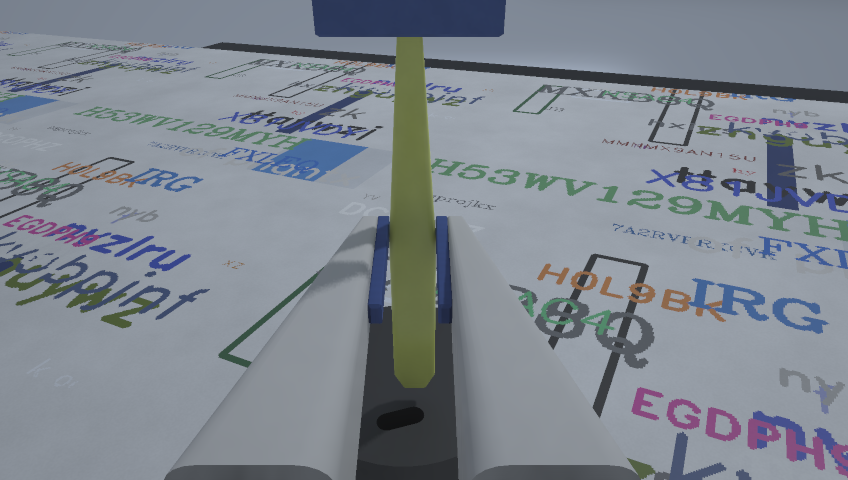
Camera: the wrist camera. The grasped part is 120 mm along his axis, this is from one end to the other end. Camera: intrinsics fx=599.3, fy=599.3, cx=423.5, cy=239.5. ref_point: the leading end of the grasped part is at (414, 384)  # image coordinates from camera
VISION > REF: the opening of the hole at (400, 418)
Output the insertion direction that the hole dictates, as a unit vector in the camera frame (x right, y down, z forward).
[0.00, 0.83, 0.55]
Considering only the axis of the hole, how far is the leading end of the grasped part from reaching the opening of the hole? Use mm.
4.0 mm
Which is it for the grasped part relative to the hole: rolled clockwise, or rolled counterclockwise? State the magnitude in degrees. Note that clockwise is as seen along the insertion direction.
18 degrees clockwise
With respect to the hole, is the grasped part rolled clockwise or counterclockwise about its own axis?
Clockwise
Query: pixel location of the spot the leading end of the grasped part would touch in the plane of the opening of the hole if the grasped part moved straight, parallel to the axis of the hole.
(414, 396)
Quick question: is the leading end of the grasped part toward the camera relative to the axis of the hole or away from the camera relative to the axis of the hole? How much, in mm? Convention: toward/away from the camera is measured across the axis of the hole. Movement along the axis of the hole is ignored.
6.4 mm away
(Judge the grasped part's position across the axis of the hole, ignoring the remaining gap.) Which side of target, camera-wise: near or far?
Far.
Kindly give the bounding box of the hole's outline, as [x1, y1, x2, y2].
[376, 406, 424, 430]
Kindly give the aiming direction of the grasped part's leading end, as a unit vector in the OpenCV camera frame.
[0.00, 0.83, 0.55]
